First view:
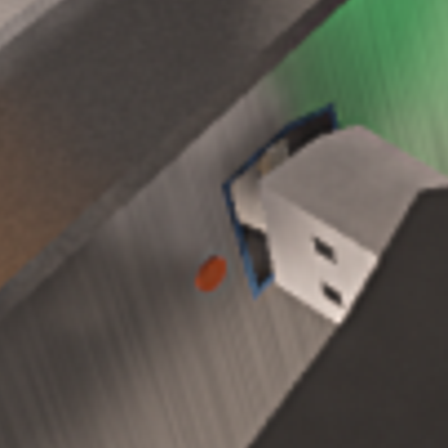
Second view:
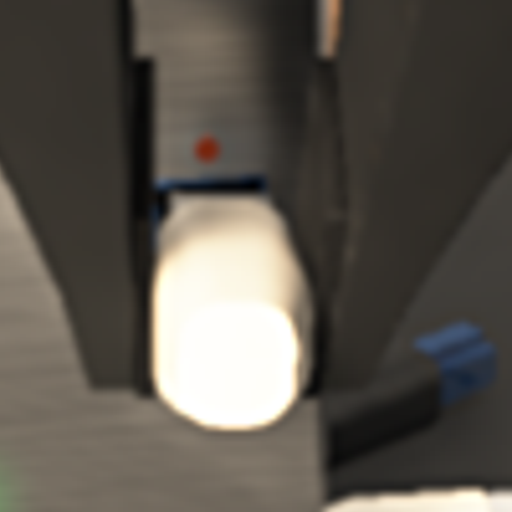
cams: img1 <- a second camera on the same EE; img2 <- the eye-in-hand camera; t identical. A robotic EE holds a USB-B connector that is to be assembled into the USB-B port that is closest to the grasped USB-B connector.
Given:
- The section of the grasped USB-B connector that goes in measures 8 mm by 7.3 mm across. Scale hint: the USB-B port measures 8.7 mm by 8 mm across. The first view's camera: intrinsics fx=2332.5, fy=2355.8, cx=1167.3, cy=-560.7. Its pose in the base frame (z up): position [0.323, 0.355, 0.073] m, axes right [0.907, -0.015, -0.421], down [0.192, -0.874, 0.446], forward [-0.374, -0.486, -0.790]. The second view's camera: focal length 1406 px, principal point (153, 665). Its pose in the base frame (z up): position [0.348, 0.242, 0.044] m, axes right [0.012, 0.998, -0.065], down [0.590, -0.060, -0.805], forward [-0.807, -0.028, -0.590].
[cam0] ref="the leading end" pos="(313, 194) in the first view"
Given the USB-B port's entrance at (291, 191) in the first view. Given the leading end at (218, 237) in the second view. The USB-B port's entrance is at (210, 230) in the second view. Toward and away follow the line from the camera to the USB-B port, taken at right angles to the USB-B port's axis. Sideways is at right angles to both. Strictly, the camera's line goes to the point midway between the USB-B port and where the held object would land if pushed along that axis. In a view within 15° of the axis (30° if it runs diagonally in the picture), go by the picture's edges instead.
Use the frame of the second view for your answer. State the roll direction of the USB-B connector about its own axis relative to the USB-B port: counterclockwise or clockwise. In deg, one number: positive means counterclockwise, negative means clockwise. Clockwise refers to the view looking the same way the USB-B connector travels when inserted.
-4

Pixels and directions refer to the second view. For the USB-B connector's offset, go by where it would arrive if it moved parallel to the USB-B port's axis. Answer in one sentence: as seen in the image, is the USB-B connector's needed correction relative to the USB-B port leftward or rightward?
Its needed correction is leftward.

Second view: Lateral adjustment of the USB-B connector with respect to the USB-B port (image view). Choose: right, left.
Left

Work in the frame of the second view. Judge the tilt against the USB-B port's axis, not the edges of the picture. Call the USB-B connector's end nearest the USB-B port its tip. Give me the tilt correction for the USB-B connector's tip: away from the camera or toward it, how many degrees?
Toward the camera, 8°

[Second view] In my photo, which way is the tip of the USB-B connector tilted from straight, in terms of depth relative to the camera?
Away from the camera
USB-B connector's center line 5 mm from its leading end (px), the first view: (369, 228)
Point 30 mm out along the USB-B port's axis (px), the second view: (223, 381)
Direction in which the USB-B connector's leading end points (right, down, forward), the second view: [0.01, -0.48, 0.88]
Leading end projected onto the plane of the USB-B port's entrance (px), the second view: (217, 230)
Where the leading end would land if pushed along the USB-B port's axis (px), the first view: (289, 183)

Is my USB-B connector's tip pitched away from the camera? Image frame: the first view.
Yes.
